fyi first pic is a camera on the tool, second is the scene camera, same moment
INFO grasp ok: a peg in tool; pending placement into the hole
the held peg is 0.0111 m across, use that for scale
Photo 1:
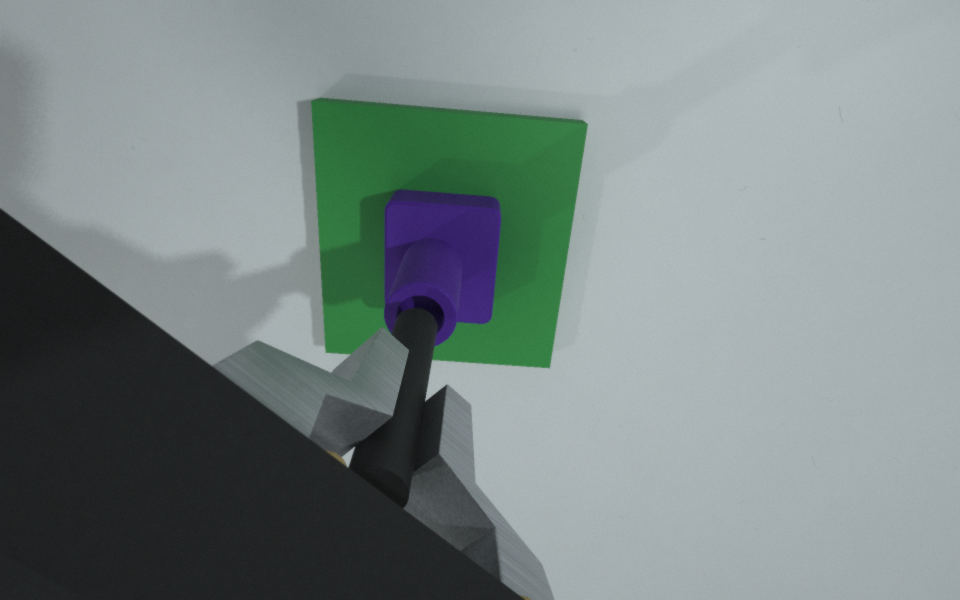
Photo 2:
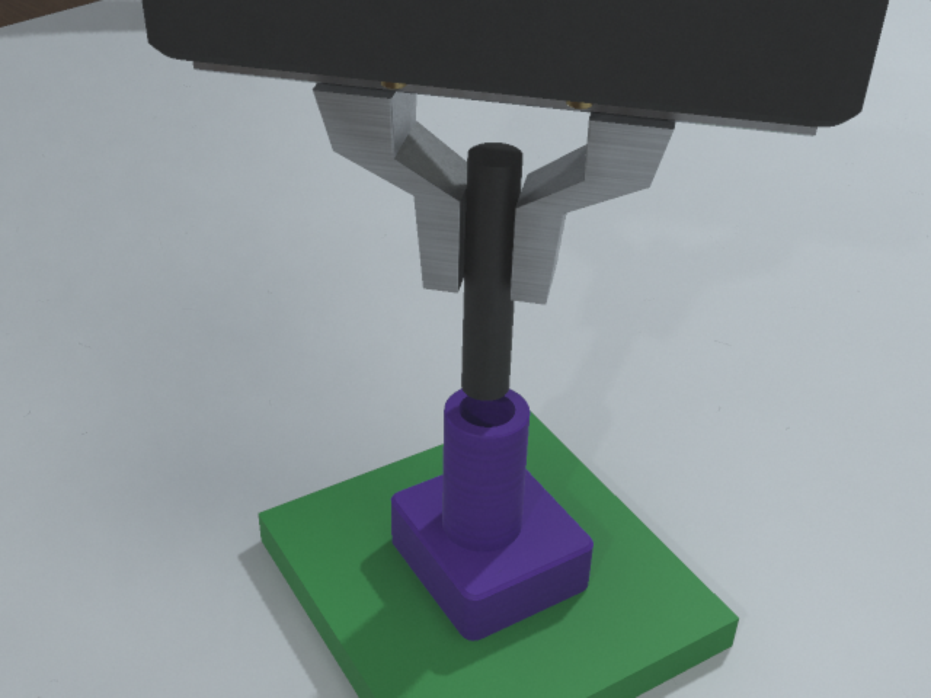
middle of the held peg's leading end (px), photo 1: (416, 326)
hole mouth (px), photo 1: (420, 317)
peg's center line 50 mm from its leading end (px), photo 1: (384, 458)
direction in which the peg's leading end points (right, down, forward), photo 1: [0.00, -0.44, 0.90]
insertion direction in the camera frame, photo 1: [0.00, -0.44, 0.90]
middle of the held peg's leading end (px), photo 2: (485, 385)
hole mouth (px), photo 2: (487, 409)
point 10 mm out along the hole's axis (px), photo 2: (488, 375)
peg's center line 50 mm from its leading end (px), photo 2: (493, 192)
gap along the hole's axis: 6.7 mm
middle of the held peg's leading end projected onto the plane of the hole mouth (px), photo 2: (484, 408)
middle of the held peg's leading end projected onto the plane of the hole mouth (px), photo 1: (419, 315)
